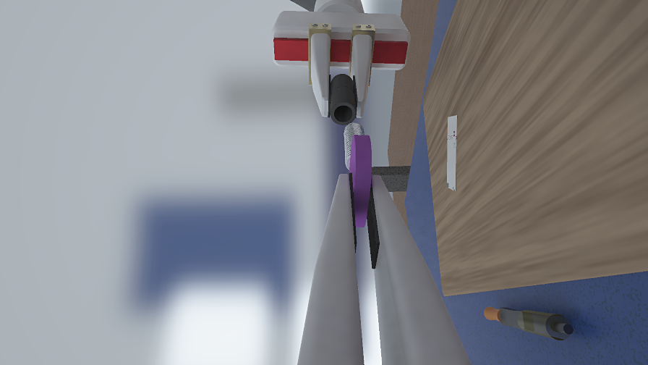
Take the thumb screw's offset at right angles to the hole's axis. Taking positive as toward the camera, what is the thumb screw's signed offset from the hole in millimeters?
+5.1 mm
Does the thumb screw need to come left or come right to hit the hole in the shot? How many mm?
Left, 5.0 mm
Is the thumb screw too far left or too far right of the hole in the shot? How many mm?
Right, 5.0 mm
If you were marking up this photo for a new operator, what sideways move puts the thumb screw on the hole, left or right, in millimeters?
Left, 5.0 mm
